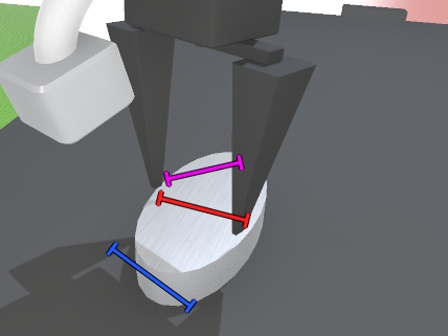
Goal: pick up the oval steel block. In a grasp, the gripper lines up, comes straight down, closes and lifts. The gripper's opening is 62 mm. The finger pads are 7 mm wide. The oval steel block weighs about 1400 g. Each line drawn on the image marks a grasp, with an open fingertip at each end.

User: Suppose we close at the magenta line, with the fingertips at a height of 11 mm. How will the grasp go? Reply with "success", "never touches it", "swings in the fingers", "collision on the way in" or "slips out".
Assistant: slips out
